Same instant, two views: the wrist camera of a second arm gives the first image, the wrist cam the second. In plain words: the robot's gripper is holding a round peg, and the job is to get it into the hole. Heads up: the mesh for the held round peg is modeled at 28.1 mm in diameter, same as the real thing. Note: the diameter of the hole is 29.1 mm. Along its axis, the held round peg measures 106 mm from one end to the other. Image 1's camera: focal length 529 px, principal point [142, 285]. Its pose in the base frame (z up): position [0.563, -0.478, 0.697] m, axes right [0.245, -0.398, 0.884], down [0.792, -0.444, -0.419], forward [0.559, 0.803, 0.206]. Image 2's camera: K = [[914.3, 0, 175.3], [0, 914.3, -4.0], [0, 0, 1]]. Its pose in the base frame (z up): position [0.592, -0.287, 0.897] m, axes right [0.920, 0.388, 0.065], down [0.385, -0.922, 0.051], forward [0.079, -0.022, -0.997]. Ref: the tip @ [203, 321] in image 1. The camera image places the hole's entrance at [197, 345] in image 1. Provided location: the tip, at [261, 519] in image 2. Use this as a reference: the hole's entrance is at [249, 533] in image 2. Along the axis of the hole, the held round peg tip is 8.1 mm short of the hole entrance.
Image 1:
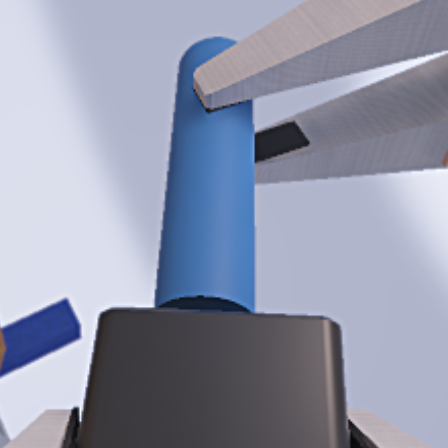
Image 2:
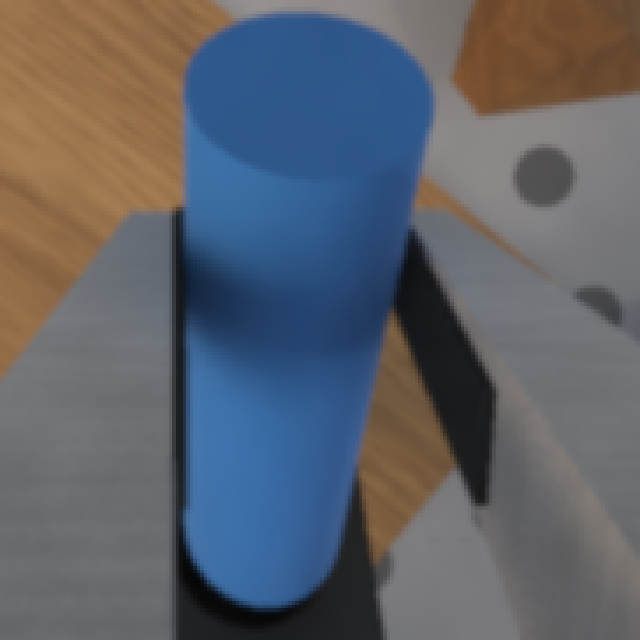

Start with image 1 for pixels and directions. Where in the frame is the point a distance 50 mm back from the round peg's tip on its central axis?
[210, 183]
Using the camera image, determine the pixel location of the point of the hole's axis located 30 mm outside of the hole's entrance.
[204, 250]
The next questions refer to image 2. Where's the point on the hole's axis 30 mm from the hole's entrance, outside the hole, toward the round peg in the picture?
[251, 456]
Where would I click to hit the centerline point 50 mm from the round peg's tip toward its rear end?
[278, 366]
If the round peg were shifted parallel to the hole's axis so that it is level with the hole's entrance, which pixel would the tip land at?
[261, 538]
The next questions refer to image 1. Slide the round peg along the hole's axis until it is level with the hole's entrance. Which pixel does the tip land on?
[201, 349]
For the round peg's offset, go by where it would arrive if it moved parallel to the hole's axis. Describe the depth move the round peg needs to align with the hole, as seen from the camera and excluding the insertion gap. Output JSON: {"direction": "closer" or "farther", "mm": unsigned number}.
{"direction": "closer", "mm": 2}
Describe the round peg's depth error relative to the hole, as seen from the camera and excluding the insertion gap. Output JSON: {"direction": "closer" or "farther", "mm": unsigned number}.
{"direction": "farther", "mm": 2}
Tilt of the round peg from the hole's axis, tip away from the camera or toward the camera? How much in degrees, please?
Toward, 2 degrees
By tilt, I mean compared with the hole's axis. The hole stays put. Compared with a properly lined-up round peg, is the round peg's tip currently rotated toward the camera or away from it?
The tip is rotated 2° toward the camera.
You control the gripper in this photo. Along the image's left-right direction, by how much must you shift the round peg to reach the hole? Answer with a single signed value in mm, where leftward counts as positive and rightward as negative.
+1 mm
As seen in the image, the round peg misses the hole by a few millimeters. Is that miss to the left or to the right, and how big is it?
To the right, 1 mm
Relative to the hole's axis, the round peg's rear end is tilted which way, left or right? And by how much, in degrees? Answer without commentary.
Left, 1 degree
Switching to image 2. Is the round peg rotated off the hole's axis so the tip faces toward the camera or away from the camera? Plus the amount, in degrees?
Toward, 1 degree
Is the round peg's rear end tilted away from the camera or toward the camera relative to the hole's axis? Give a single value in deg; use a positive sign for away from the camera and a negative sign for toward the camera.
1
